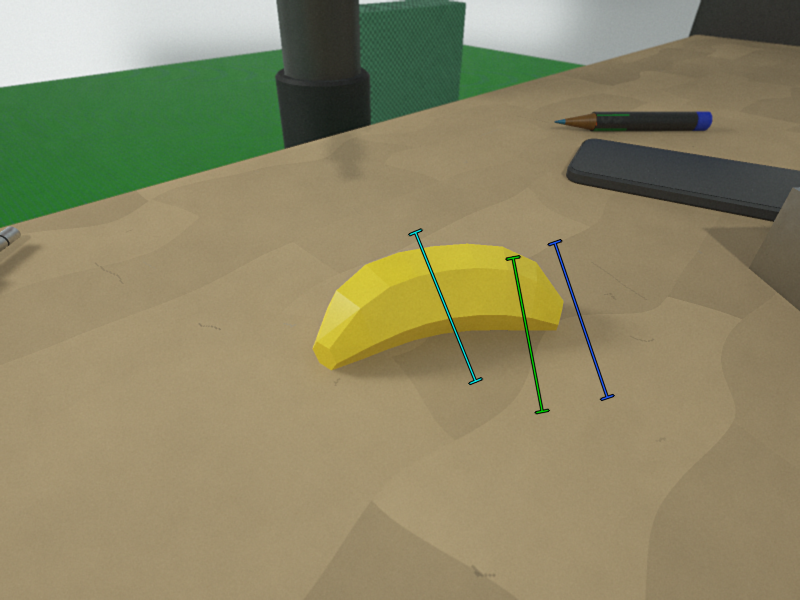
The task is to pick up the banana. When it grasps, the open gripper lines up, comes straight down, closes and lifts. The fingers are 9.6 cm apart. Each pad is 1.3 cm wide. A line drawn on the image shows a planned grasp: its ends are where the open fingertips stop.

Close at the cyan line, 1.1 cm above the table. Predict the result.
It's held firmly, and lifts cleanly.
